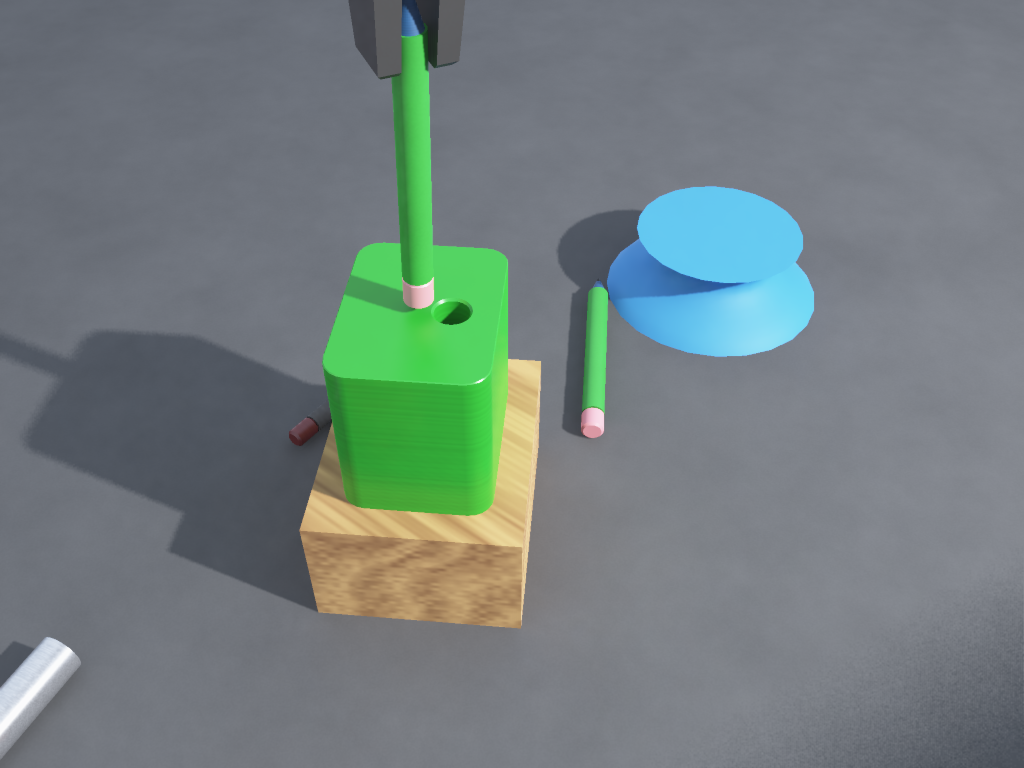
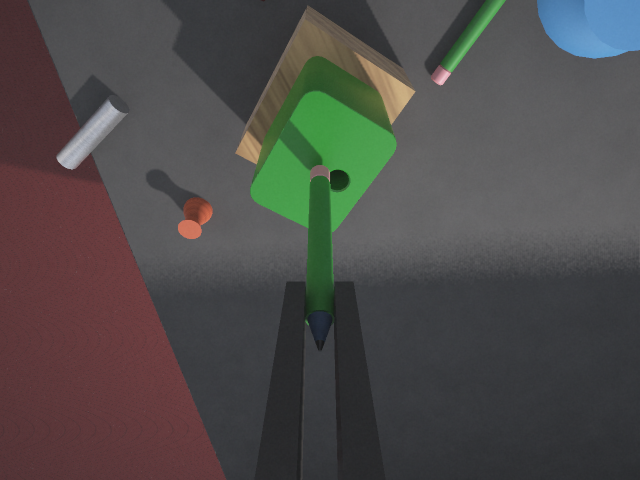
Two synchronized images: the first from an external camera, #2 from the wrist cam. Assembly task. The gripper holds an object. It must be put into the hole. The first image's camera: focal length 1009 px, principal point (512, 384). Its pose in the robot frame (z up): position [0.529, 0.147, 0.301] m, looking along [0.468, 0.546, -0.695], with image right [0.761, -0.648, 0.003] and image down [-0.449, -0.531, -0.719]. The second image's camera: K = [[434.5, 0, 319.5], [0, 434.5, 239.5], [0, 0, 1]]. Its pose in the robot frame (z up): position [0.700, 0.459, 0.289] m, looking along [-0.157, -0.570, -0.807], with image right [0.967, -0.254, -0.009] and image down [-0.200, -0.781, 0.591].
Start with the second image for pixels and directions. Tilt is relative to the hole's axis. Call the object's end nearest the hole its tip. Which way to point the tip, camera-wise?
Away from the camera.

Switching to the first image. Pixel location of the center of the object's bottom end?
(418, 300)

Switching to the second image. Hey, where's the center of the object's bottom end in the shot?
(320, 172)

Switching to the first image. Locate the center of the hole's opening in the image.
(451, 311)

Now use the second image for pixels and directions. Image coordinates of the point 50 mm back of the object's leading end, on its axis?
(320, 235)

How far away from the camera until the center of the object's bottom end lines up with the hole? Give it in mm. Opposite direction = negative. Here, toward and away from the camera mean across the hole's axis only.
6.5

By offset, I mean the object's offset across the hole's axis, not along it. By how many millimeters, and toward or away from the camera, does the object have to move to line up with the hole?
6.5 mm away from the camera.

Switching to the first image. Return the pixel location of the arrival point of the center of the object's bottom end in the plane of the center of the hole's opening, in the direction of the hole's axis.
(419, 307)

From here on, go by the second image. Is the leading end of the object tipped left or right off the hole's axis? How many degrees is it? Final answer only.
Left, 0.4 deg

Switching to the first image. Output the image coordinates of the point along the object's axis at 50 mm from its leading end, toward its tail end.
(413, 172)

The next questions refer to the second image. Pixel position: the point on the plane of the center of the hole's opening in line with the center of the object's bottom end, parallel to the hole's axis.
(320, 169)

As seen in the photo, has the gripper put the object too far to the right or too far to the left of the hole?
It has put it too far to the left.

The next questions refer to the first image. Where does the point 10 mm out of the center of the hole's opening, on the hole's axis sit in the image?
(450, 287)

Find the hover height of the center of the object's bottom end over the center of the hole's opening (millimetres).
3.1 mm

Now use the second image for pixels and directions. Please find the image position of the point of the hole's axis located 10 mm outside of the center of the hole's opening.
(337, 190)

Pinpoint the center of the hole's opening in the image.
(337, 180)

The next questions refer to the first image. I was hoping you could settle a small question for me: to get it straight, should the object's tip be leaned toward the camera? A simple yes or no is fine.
Yes

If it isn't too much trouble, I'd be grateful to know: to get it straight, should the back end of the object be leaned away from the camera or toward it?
Away

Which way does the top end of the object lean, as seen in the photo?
Right

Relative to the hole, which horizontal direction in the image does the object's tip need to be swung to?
Right
